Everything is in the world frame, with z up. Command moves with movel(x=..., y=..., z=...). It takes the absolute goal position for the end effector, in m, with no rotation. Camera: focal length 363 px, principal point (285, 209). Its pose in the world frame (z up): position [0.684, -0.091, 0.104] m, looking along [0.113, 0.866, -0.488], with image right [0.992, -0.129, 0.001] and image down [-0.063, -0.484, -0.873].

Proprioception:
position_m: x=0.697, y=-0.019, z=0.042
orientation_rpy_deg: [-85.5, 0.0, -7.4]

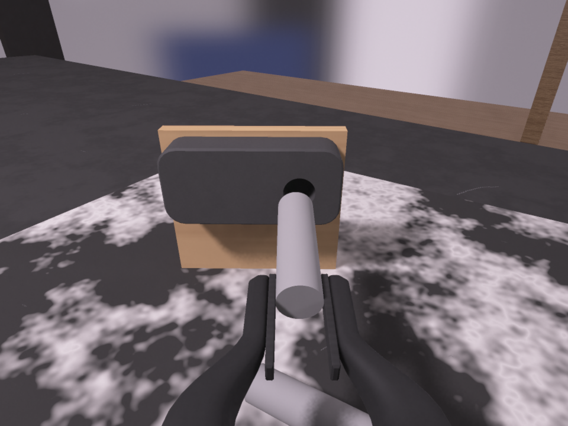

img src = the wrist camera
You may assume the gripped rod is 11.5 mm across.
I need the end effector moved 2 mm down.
movel(x=0.697, y=-0.019, z=0.040)

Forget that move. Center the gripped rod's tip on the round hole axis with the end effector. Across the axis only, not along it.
movel(x=0.698, y=-0.019, z=0.041)
